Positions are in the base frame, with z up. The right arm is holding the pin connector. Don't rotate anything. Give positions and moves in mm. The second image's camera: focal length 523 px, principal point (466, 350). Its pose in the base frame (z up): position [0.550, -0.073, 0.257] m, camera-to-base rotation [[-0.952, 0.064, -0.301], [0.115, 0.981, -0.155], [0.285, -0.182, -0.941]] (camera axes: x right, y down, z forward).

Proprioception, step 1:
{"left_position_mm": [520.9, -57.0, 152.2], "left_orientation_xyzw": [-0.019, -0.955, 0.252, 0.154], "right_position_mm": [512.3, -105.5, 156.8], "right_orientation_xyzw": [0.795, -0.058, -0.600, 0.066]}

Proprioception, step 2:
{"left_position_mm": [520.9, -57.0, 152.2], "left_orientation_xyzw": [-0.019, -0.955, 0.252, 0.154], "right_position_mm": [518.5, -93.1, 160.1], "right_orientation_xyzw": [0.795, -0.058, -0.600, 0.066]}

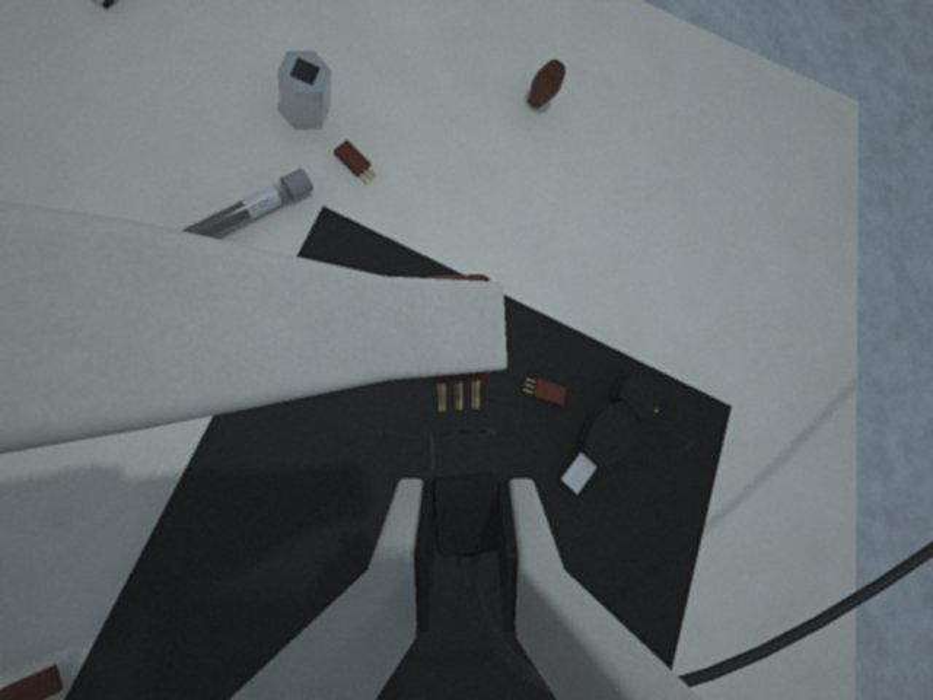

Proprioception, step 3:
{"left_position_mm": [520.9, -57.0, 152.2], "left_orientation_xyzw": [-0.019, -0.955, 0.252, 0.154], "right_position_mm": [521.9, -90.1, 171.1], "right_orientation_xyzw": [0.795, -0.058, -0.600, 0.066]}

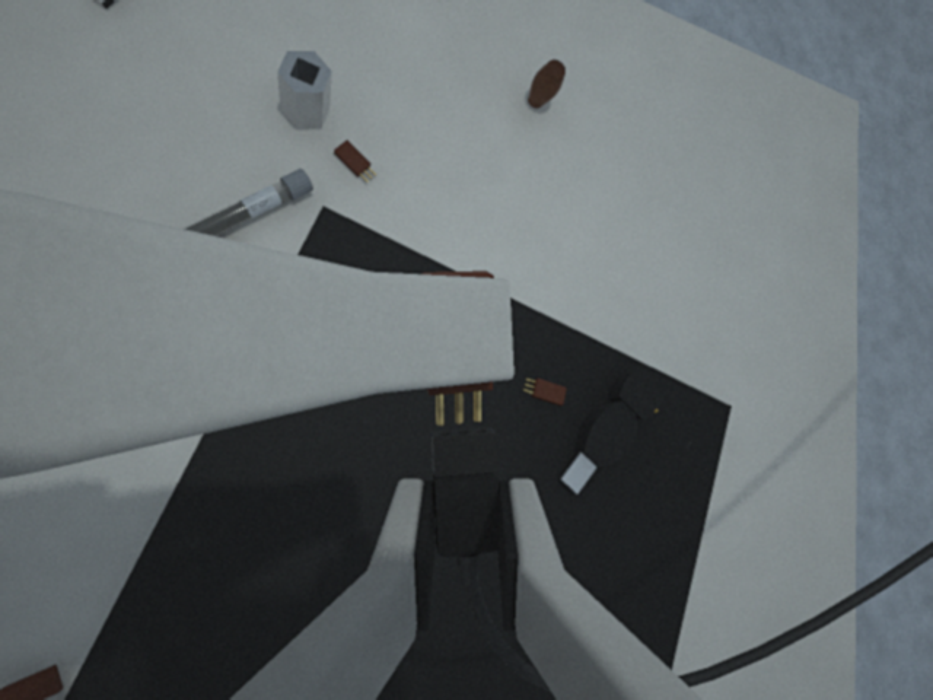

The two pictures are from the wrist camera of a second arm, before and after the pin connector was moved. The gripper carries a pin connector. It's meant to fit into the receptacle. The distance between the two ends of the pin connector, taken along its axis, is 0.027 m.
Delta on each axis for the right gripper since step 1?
[9.6, 15.4, 14.3]

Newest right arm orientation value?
[0.795, -0.058, -0.600, 0.066]
